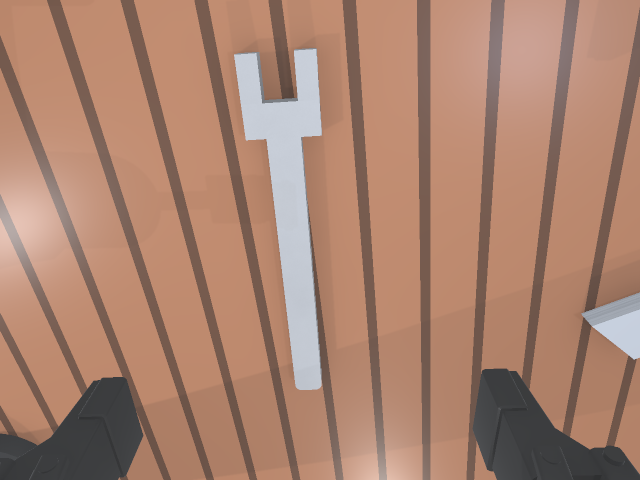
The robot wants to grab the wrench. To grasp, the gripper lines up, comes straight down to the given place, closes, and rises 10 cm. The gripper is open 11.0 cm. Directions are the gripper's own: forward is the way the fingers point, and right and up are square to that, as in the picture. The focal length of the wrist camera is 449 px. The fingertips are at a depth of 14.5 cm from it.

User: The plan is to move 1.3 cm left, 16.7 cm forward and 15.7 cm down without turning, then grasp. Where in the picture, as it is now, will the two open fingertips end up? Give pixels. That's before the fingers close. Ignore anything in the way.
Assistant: (239, 389) and (374, 386)

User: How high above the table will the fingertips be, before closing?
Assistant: 0.6 cm

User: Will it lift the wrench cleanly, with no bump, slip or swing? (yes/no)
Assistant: no

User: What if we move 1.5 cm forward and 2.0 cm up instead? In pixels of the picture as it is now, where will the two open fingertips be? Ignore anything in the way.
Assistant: (139, 330) and (469, 322)

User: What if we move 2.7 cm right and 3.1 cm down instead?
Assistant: (229, 469) and (543, 463)

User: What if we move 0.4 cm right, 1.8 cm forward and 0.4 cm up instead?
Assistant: (162, 360) and (472, 353)
